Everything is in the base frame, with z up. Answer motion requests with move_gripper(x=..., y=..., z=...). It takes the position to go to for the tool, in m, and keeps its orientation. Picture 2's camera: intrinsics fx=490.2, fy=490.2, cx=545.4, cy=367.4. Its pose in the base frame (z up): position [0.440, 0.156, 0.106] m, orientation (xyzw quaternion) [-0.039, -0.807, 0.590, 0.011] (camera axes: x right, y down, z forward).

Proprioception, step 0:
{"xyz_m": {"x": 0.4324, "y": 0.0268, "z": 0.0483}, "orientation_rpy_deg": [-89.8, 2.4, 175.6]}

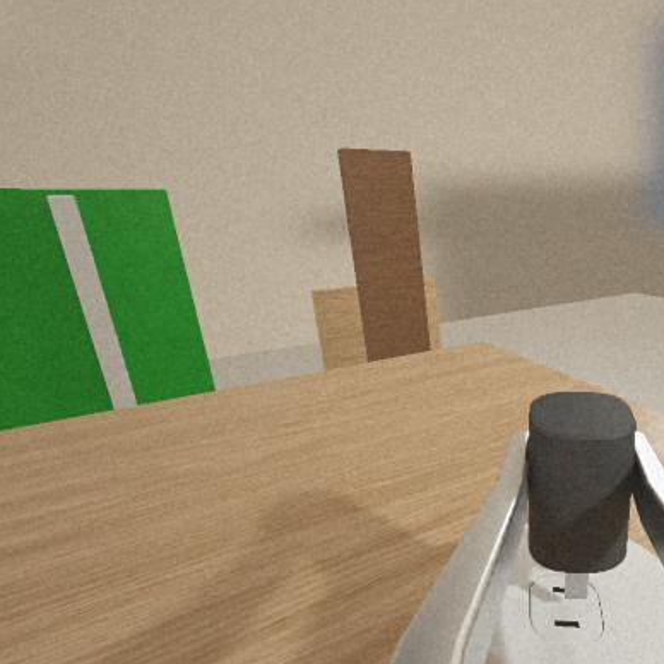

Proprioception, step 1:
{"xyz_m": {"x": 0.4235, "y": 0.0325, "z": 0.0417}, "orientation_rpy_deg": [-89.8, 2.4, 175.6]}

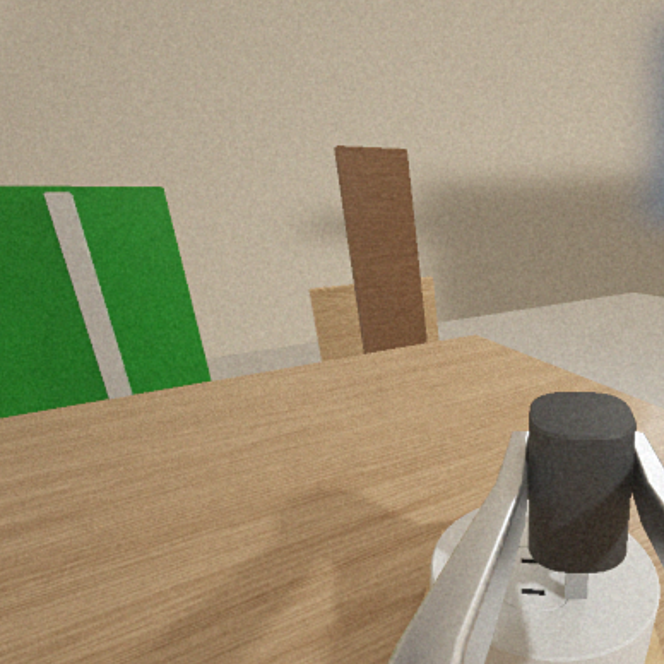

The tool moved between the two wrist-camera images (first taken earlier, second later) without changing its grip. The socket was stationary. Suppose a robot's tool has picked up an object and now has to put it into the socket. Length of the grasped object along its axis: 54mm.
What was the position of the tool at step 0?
{"x": 0.4324, "y": 0.0268, "z": 0.0483}

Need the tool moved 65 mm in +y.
move_gripper(x=0.4235, y=0.0975, z=0.0417)
